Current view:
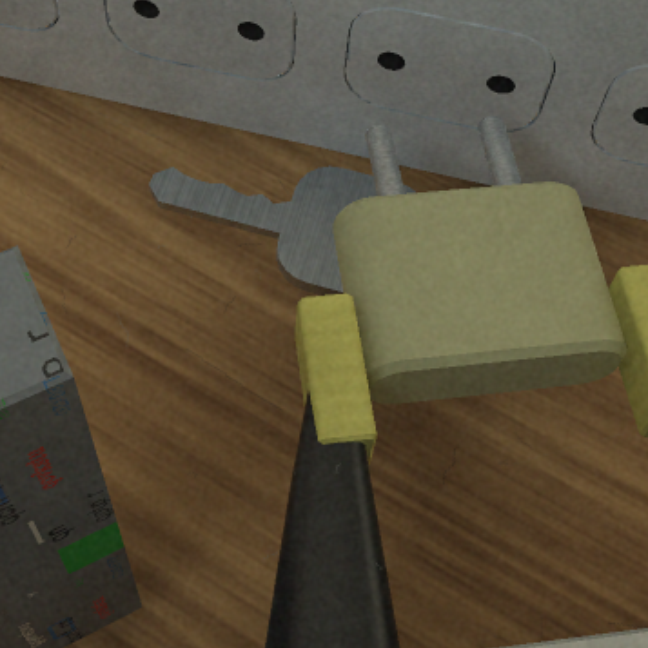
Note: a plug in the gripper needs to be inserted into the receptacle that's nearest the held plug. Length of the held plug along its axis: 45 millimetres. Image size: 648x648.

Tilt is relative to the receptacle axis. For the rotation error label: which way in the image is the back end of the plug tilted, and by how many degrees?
Right, 21°
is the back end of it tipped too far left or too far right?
right
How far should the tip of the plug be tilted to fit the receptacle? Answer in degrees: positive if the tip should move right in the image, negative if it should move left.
+21°
